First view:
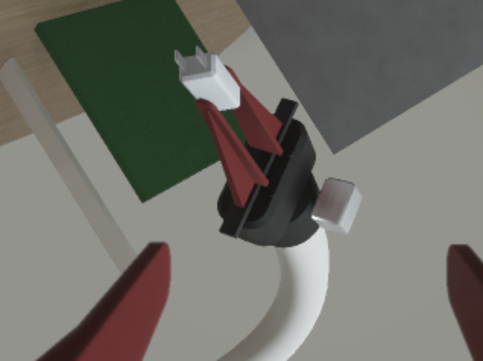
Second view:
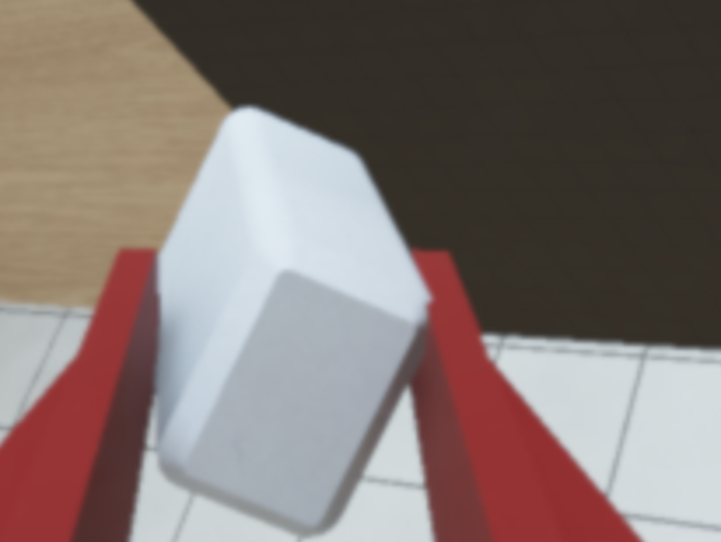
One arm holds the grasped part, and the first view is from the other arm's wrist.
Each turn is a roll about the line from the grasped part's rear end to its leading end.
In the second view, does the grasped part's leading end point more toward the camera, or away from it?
away
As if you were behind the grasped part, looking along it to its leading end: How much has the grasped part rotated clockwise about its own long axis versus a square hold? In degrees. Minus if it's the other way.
25
